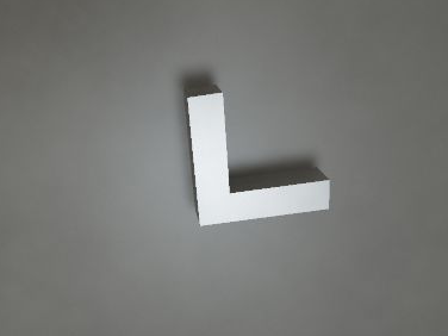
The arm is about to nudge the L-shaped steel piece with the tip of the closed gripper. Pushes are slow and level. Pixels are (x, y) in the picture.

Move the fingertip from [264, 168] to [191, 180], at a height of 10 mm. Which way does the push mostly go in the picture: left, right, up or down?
left

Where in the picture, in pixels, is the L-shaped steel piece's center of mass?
[236, 172]

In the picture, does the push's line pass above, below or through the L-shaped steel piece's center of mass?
Through it

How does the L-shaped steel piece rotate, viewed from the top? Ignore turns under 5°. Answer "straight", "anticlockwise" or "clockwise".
straight
